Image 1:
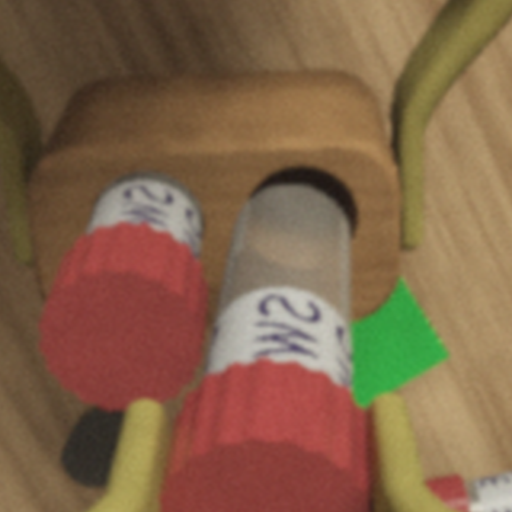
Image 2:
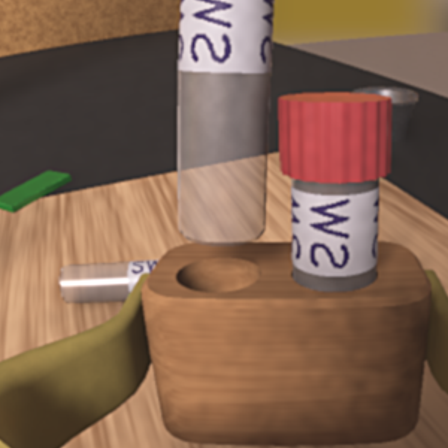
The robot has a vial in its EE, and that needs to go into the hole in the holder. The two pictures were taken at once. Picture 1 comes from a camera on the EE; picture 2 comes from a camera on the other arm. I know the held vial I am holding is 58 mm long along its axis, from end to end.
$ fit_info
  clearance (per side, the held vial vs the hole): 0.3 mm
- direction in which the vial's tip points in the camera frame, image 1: [0.02, -0.41, 0.91]
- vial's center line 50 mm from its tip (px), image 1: (269, 468)
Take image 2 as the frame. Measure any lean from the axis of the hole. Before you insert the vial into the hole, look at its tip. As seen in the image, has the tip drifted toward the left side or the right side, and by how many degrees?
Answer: The left side, 3 degrees
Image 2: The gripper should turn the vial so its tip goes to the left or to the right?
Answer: So the tip goes to the right.
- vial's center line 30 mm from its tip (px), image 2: (225, 62)
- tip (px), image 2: (222, 232)
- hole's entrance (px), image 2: (218, 273)
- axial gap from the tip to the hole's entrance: 8.8 mm
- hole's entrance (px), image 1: (301, 218)
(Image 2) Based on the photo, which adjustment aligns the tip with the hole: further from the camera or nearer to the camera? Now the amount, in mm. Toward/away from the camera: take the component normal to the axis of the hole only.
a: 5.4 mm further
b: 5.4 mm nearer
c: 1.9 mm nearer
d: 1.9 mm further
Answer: d
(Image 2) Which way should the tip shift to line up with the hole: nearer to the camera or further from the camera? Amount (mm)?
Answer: further, 1.9 mm
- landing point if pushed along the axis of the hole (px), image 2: (224, 277)
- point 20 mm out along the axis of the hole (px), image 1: (305, 286)
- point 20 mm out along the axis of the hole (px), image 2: (211, 169)
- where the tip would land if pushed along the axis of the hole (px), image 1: (290, 207)
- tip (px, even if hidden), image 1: (291, 235)
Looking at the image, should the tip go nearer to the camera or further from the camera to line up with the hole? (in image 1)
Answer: further
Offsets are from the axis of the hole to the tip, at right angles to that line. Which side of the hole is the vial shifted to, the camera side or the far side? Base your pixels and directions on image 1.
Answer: The camera side, 1.7 mm.
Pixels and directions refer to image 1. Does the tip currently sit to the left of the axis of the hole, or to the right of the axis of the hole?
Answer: left
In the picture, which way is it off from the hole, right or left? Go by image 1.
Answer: left
